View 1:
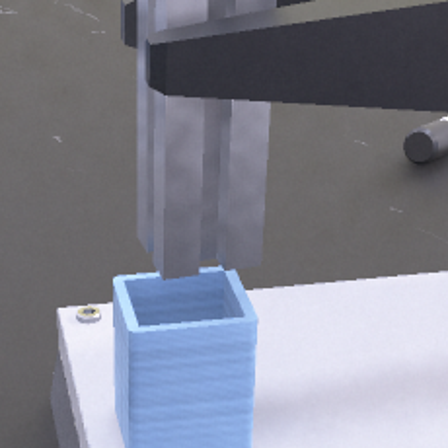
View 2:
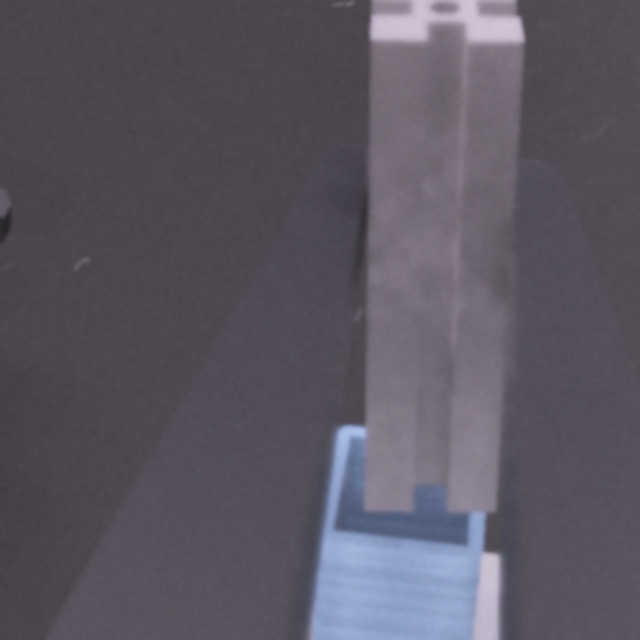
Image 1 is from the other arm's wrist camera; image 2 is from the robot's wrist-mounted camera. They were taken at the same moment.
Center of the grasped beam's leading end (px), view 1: (197, 250)
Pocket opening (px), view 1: (182, 297)
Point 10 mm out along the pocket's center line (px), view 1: (183, 238)
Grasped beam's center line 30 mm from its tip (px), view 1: (202, 61)
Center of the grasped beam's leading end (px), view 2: (428, 464)
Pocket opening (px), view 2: (406, 488)
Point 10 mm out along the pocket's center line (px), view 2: (411, 424)
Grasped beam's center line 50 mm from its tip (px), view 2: (441, 94)
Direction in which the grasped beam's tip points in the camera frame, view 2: [-0.02, 0.92, 0.40]
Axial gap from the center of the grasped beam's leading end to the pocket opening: 6.6 mm
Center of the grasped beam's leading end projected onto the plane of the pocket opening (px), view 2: (424, 506)
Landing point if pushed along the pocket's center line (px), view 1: (196, 289)
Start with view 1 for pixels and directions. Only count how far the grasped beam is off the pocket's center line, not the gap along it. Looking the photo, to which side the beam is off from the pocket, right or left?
Right
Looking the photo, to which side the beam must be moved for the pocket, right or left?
Left
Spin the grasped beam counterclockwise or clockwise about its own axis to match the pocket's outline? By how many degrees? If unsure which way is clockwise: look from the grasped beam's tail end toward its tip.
Clockwise, 6°
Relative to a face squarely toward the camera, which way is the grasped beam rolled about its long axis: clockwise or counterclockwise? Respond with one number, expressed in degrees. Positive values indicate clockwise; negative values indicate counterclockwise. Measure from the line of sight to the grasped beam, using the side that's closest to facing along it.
-17
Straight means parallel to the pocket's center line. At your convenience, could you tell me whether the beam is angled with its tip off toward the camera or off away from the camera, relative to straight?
Away
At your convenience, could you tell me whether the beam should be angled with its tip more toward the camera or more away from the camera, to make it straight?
Toward
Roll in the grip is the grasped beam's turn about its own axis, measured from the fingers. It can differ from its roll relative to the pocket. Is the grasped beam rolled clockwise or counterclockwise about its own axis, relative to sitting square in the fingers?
Counterclockwise
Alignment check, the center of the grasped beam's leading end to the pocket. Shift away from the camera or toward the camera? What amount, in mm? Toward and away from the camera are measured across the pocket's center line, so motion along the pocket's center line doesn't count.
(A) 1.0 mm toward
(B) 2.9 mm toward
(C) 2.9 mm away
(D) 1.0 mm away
B
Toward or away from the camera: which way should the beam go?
Toward the camera
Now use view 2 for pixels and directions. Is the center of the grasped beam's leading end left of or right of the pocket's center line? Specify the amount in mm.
Right, 2.4 mm
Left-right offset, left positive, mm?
-2.4 mm
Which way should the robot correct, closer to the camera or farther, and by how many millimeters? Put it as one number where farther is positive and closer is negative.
+2.7 mm
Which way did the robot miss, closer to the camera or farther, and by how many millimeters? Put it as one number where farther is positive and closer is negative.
-2.7 mm
